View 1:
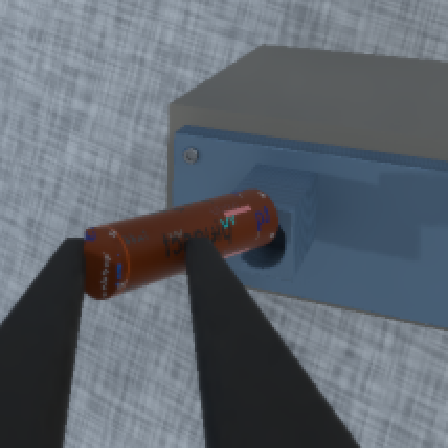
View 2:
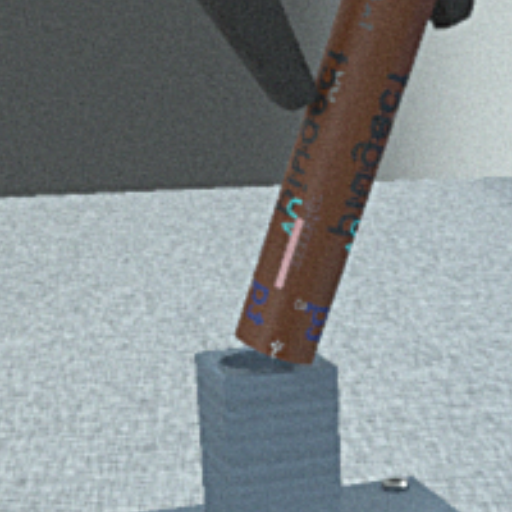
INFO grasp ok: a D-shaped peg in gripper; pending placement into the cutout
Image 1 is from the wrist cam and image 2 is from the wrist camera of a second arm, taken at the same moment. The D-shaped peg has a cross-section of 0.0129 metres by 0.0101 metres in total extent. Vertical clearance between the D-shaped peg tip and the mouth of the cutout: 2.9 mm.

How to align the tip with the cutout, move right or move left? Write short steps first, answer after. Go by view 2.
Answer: Tip at (277, 347), cutout at (264, 357)
Gap along the axis ≈ 2.9 mm
Pushed straight in, it lands at (278, 367)
Its miss has a component of 13.1 px right
Scale that way ≈ 6.87 px/mm
Offset = 13.1 / 6.87 = 1.9 mm
=> left
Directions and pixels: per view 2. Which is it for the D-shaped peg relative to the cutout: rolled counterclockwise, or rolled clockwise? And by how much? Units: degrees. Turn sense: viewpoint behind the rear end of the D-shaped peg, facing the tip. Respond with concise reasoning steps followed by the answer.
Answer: Across its tip, its midline runs from (245, 339) to (308, 355)
Matched to the cutout, that would run from (244, 339) to (309, 355)
So it's rolled about 1° counterclockwise
=> 1° counterclockwise
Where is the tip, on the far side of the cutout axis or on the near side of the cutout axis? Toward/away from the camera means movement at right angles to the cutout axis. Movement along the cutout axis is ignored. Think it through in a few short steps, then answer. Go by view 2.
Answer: View 2: tip at (277, 347), cutout at (264, 357)
View 1: tip at (255, 216), cutout at (258, 240)
Let g be the gap along the axis, d the offset away from view 2's camera, and s the offset to the right in view 2
s ≈ 1.9 mm
In view 2 it looks 1.4 mm out along the axis: 0.97 g + 0.23 d = 1.4
In view 1 it looks -3.8 mm out along the axis: 0.44 g + 0.87 d + 0.23 s = -3.8
Solving: g = 3.0 mm, d = -6.4 mm
=> near side
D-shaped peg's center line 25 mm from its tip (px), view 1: (190, 235)
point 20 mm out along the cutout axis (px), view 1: (234, 275)
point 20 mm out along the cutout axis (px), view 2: (258, 219)
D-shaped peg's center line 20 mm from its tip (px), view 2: (321, 212)
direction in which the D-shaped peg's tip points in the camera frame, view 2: [-0.32, 0.88, 0.36]
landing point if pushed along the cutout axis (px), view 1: (258, 212)
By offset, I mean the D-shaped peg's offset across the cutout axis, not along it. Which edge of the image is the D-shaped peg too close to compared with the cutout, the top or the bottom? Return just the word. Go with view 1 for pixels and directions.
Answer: top
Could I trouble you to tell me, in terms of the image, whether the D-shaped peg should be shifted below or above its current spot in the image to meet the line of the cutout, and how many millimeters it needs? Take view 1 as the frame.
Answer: Below, 6.7 mm
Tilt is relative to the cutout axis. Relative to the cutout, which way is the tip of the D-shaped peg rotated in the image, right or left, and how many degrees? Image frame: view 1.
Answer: Right, 19 degrees
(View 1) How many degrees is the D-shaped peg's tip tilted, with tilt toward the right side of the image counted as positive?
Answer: 19°
